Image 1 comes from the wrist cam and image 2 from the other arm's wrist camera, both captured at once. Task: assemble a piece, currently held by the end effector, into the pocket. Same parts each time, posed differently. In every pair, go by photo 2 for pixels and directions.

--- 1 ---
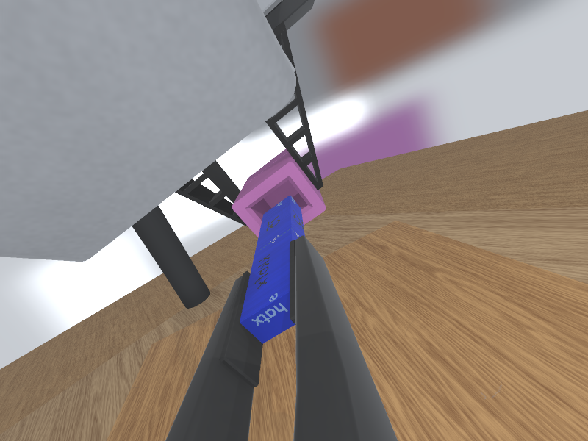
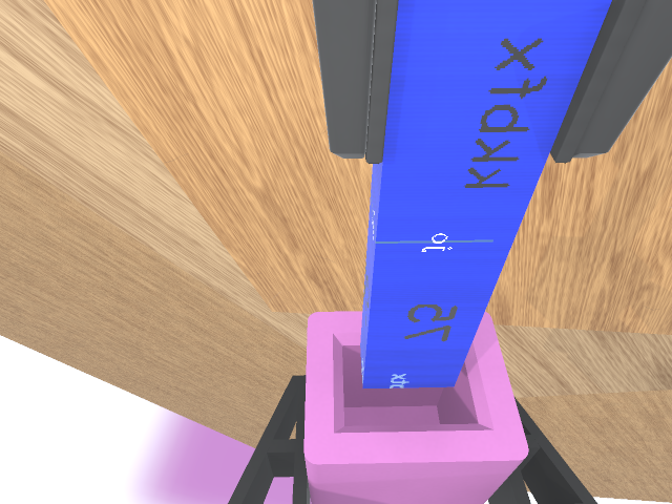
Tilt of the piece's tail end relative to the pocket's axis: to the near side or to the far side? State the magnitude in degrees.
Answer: 0 deg
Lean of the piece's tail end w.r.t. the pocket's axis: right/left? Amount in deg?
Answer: 0 deg
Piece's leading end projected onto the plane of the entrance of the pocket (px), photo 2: x=405, y=366
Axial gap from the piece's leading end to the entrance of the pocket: 0.2 mm

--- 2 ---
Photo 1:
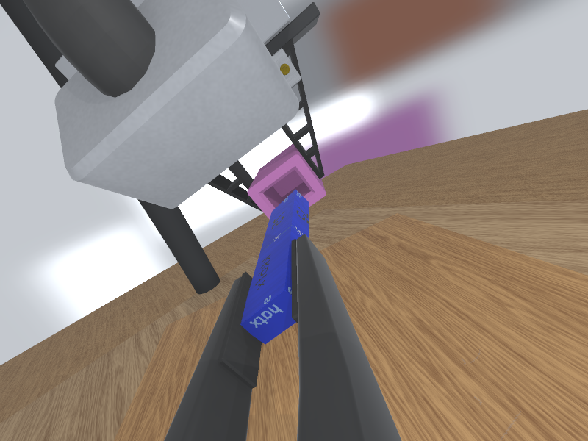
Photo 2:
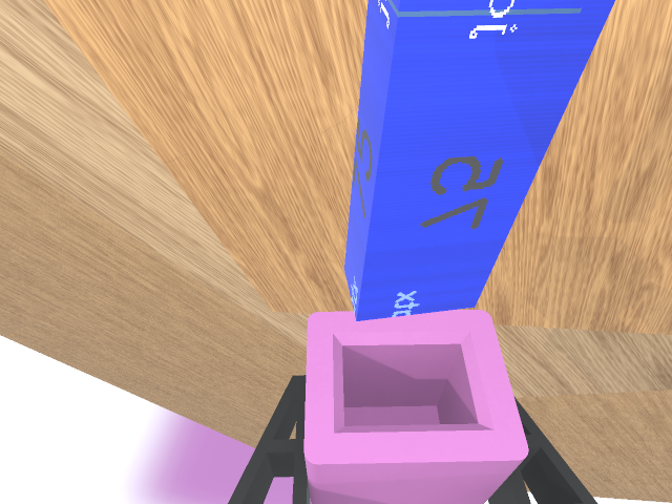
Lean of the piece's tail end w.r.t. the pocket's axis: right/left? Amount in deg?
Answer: 2 deg right
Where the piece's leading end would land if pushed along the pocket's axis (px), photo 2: x=390, y=378
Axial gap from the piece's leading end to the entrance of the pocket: 27.2 mm

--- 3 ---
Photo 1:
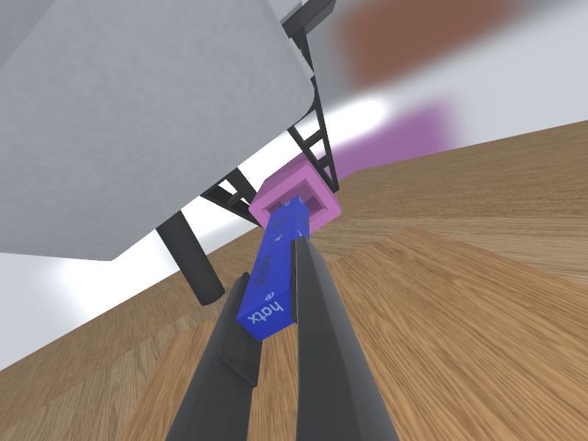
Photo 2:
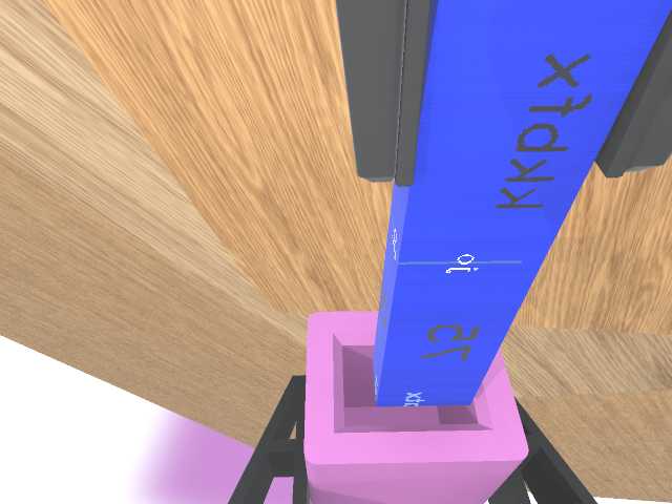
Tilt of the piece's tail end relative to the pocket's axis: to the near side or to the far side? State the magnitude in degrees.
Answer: 0 deg
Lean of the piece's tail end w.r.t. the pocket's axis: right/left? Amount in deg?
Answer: 0 deg
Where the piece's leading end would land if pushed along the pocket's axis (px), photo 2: x=419, y=384
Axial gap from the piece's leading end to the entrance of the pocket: 0.7 mm

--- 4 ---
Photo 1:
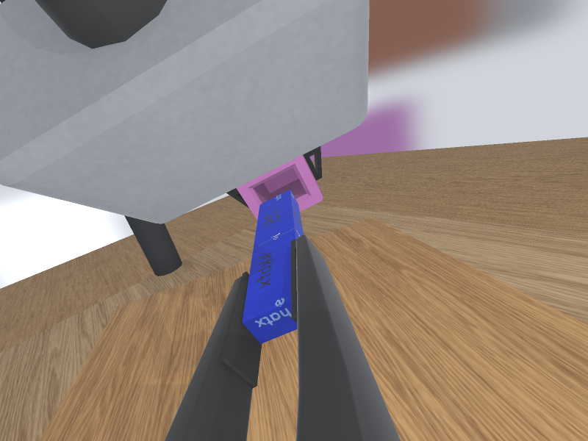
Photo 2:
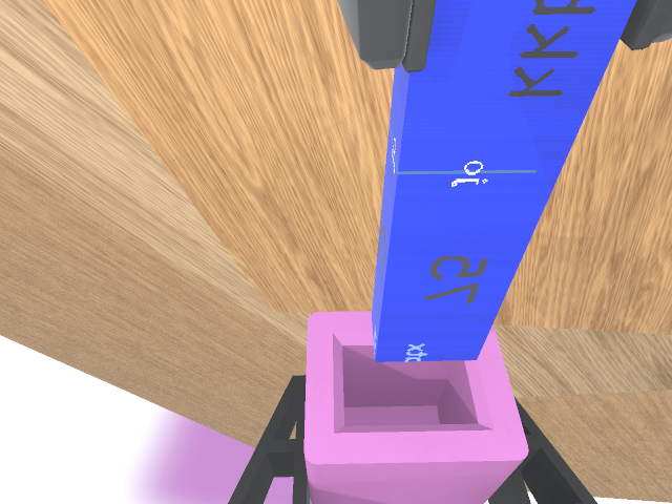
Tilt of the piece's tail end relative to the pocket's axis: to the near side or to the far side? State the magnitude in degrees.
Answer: 0 deg
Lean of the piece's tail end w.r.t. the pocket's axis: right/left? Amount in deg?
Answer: 0 deg
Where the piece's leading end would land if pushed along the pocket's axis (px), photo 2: x=413, y=369
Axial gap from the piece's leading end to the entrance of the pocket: 11.1 mm

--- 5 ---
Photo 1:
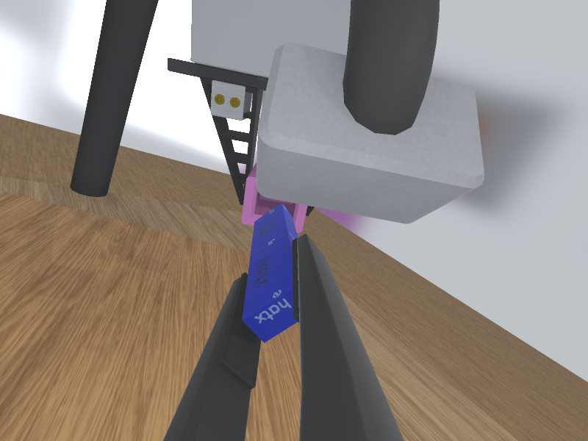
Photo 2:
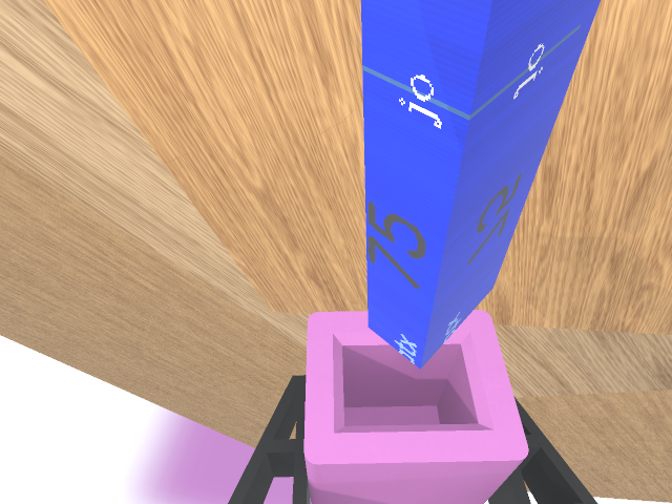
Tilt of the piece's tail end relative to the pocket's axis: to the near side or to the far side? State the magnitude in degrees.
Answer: 6 deg to the near side
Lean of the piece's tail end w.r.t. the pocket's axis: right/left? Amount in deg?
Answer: 2 deg left
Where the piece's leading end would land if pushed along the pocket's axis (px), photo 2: x=409, y=390
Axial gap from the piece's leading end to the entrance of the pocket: 25.8 mm
